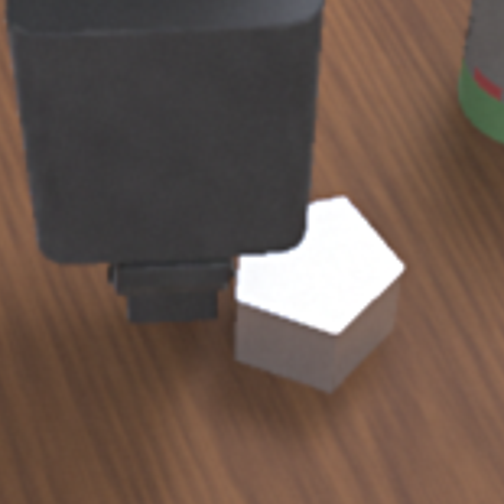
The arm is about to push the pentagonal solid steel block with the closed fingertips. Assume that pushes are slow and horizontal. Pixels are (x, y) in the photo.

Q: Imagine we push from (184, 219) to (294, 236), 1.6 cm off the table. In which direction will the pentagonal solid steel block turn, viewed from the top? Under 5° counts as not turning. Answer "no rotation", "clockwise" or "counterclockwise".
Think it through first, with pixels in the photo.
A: In the photo, it goes mostly right.
The center of mass is at (310, 293). Projected to the push's height, it's at (311, 287).
The push's line passes above the center of mass.
Pushing right, above the center of mass, turns it clockwise.
Answer: clockwise
